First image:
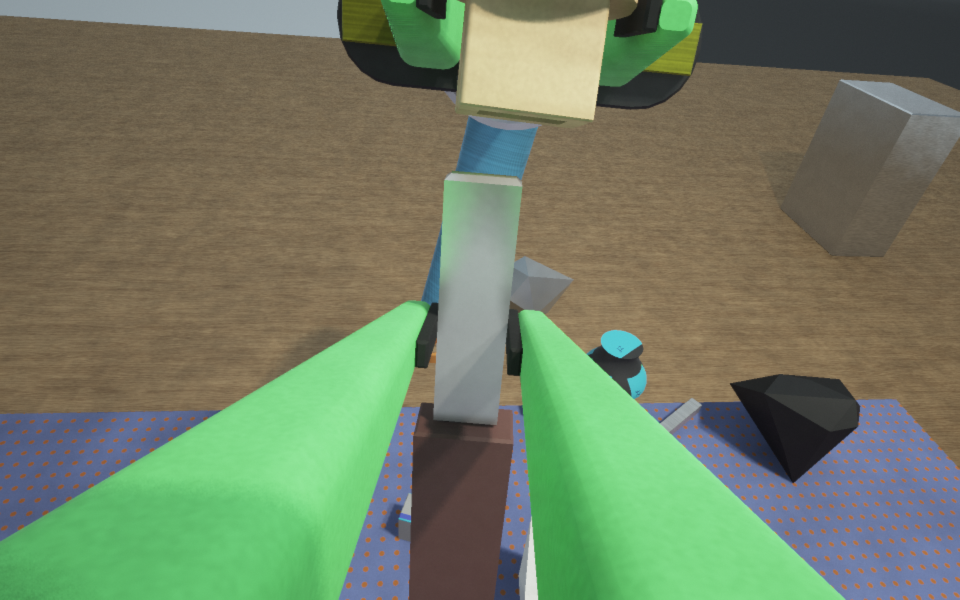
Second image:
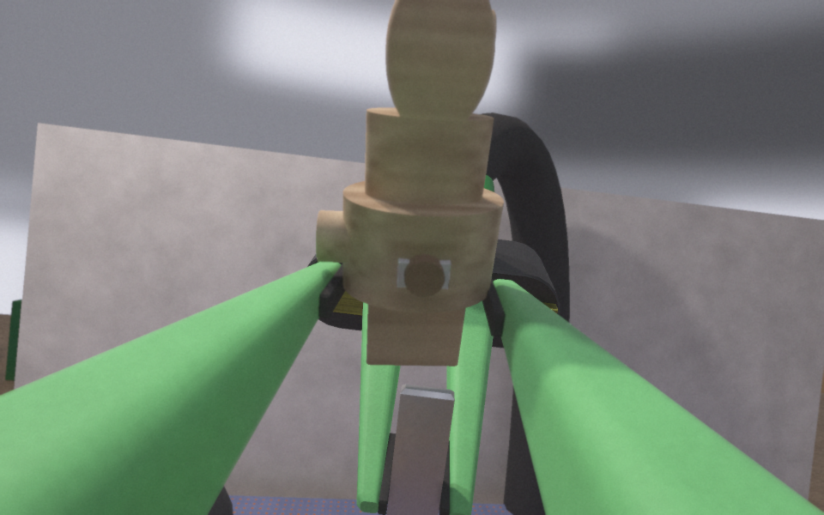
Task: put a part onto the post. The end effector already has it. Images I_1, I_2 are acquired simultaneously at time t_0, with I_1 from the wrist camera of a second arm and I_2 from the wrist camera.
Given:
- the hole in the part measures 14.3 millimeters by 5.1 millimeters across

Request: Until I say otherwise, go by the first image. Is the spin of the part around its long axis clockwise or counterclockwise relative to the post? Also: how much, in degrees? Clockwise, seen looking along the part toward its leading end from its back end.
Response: counterclockwise, 7°
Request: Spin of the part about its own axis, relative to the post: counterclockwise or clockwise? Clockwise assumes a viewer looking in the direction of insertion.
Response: counterclockwise
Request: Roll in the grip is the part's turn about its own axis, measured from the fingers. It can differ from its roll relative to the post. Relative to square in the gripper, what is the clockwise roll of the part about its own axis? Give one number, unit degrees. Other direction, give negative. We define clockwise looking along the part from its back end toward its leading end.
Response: -7
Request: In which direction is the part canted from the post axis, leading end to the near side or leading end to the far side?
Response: near side
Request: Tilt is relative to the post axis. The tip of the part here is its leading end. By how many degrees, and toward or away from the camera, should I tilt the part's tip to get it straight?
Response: 13 degrees, away from the camera.
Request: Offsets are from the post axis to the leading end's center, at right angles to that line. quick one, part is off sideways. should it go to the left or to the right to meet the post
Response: to the left
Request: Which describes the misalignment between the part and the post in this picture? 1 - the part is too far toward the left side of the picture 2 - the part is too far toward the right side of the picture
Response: 2
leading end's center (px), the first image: [520, 117]
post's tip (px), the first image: [484, 174]
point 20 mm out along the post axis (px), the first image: [494, 46]
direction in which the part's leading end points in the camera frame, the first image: [-0.11, 0.97, 0.19]
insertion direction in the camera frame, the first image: [-0.08, 0.91, 0.41]
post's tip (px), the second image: [428, 389]
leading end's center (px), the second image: [411, 349]
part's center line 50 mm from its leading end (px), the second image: [428, 143]
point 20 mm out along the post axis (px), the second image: [438, 313]
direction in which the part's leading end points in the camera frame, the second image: [-0.07, 0.89, 0.45]
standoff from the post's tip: 9.8 mm
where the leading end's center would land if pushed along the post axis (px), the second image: [406, 386]
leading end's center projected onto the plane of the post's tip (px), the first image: [514, 177]
